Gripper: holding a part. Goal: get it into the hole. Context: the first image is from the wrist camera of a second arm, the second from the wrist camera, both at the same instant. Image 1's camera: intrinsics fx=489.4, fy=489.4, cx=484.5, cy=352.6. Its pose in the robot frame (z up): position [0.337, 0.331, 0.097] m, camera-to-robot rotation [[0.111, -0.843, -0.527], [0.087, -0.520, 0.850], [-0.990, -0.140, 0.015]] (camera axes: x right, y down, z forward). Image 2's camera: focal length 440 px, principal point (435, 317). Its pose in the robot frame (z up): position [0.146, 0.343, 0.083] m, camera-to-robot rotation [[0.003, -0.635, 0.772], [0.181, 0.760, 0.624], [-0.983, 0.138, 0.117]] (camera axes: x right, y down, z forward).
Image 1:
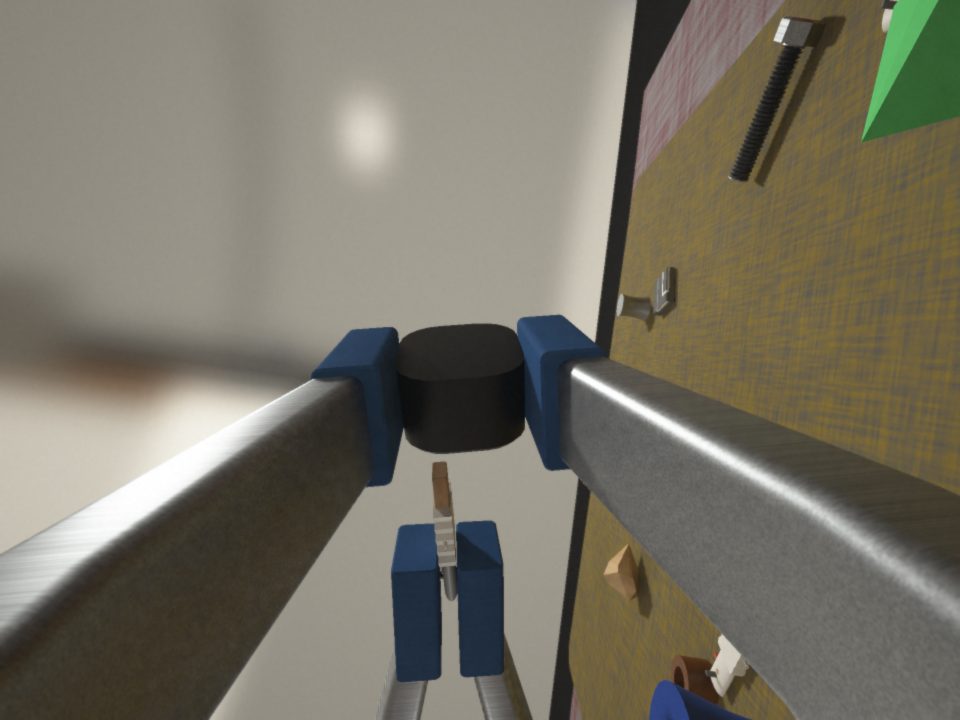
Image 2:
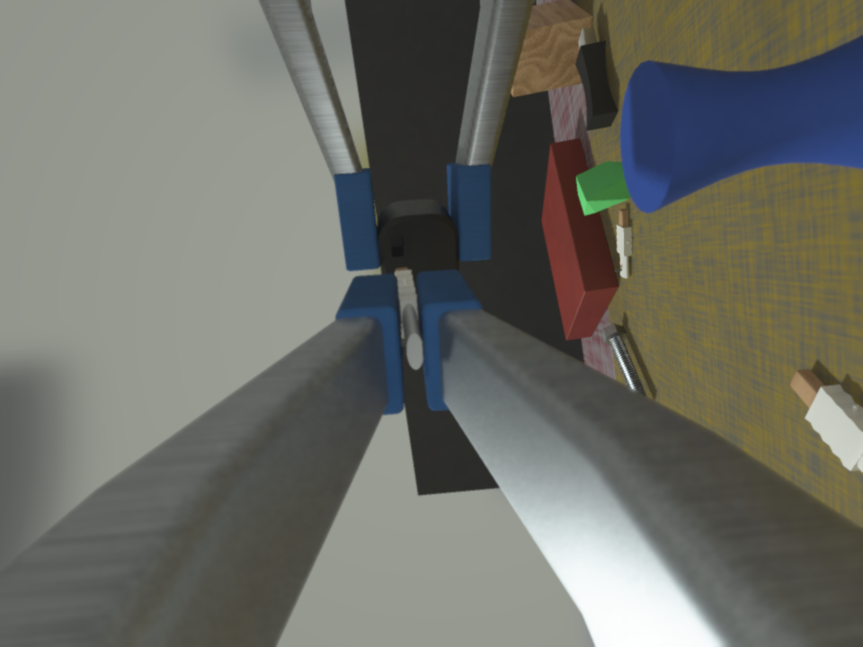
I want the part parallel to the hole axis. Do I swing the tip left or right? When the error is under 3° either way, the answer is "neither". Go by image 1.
neither

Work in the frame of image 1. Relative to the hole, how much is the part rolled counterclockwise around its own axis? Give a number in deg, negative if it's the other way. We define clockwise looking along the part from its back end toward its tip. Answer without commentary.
0

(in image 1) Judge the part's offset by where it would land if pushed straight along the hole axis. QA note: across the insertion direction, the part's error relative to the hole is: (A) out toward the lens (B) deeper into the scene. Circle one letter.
B
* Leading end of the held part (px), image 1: (439, 469)
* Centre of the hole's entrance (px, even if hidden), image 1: (433, 433)
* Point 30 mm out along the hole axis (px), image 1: (444, 538)
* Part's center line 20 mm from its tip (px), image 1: (446, 534)
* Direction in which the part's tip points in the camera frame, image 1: [-0.05, -0.91, -0.41]
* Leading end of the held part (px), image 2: (402, 277)
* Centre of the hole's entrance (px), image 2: (397, 247)
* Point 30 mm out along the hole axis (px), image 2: (405, 291)
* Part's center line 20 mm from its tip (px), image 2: (408, 311)
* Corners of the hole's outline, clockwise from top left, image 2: (390, 237), (403, 236), (404, 256), (392, 257)
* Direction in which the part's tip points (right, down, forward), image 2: [-0.14, -0.51, 0.85]
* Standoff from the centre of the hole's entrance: 12.9 mm
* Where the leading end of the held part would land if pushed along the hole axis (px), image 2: (399, 259)
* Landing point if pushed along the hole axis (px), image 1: (434, 422)
